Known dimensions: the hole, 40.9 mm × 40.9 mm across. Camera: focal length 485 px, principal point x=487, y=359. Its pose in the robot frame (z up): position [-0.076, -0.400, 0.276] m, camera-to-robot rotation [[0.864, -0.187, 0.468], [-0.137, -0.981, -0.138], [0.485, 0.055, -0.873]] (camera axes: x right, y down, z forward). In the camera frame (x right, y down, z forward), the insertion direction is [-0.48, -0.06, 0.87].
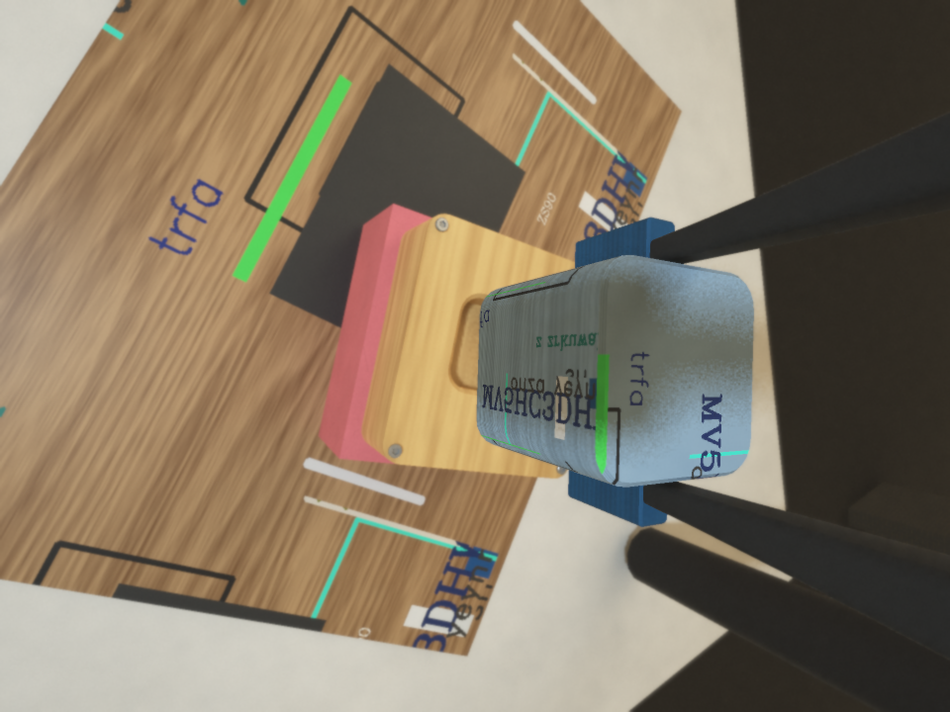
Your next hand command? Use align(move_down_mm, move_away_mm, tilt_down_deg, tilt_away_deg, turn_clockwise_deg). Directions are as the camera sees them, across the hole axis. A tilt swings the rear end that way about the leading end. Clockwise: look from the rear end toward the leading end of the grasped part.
align(-4.7, 38.4, 3, 2, 9)
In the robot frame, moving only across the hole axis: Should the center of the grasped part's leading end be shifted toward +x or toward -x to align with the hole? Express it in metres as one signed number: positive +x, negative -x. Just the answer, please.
0.038
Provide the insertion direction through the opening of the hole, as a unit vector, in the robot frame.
[0.00, 0.00, -1.00]
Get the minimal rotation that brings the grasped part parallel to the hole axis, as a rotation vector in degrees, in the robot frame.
[3, 1, 0]
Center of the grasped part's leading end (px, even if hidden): x=543, y=367
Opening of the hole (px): x=498, y=349
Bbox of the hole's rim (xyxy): [449, 293, 542, 400]
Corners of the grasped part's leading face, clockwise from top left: x=482, y=289, x=601, y=303, x=597, y=436, x=477, y=442
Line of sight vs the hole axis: 30.4°
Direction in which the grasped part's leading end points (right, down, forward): [-0.46, 0.00, 0.89]
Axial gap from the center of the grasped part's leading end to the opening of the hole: 0.089 m
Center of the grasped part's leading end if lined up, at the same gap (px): x=651, y=360
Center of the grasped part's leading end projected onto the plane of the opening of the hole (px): x=417, y=352
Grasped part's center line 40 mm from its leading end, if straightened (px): x=672, y=383
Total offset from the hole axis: 0.039 m
